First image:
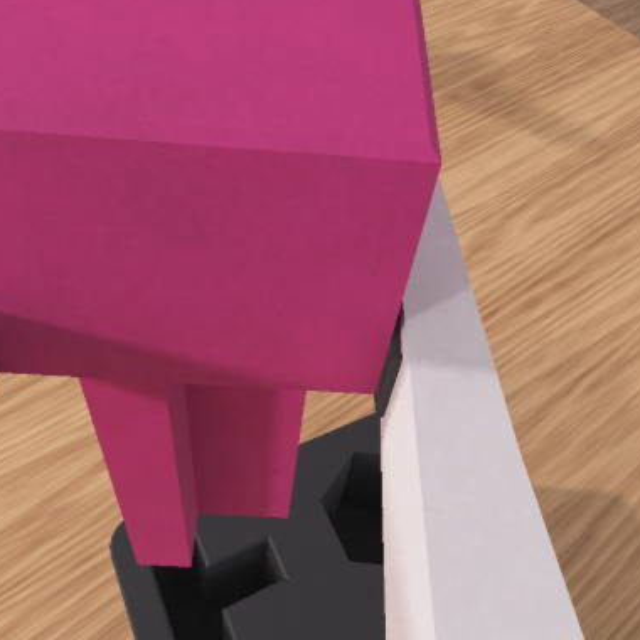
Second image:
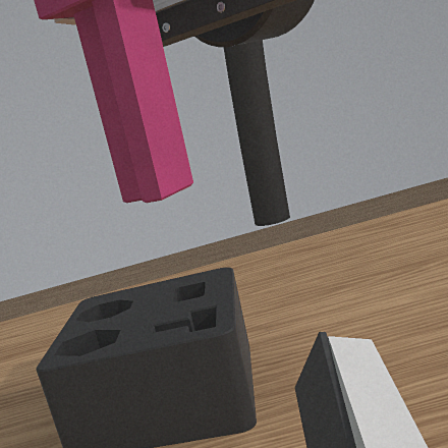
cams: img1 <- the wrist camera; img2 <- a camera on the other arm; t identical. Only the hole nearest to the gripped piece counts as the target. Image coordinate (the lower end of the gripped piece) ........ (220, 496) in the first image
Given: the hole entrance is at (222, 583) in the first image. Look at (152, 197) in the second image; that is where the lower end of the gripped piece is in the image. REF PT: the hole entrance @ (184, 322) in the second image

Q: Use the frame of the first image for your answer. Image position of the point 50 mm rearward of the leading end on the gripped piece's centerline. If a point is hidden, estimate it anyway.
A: (215, 383)

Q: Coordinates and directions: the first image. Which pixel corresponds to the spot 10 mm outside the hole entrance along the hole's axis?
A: (222, 573)

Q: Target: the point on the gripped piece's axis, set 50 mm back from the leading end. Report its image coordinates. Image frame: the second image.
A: (126, 90)

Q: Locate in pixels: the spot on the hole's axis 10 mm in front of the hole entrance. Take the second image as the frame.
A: (179, 304)

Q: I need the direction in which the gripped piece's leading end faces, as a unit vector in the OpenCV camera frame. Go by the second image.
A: [0.26, 0.90, 0.35]

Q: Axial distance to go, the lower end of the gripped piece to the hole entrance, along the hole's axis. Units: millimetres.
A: 66.0 mm

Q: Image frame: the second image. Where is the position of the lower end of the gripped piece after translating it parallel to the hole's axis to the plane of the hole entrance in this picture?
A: (183, 322)

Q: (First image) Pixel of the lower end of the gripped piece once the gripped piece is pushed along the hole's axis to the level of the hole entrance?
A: (223, 584)

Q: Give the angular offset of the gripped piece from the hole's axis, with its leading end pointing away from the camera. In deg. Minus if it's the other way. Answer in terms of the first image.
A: 0

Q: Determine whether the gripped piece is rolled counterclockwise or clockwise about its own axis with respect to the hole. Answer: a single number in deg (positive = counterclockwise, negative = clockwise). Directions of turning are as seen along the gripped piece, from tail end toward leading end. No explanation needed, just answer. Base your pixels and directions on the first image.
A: -27

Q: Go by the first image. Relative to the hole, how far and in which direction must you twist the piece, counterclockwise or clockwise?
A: Twist it 27° counterclockwise.
